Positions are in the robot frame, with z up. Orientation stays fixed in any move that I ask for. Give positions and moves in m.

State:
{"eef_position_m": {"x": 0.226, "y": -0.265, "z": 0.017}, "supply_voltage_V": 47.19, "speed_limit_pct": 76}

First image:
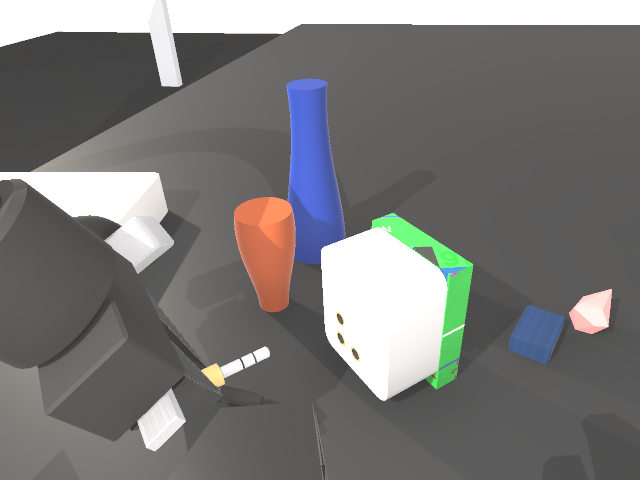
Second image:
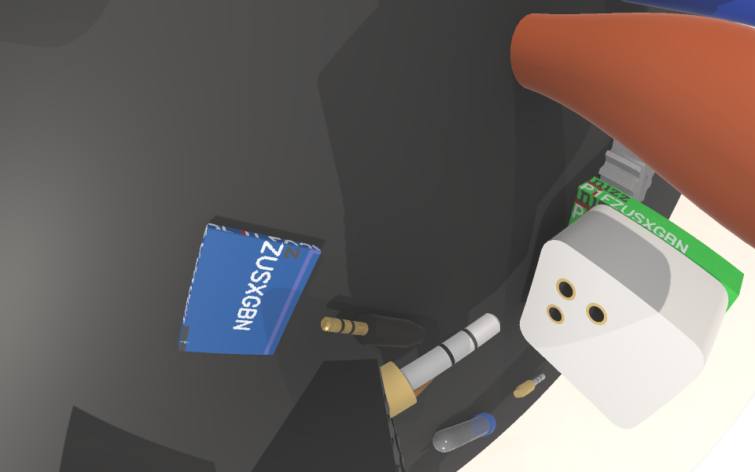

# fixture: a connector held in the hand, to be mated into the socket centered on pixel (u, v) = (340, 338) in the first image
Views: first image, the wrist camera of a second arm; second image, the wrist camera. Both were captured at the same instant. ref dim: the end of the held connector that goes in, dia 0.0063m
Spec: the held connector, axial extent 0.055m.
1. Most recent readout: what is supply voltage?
47.19 V

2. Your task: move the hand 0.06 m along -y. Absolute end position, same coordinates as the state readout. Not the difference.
{"x": 0.226, "y": -0.325, "z": 0.017}
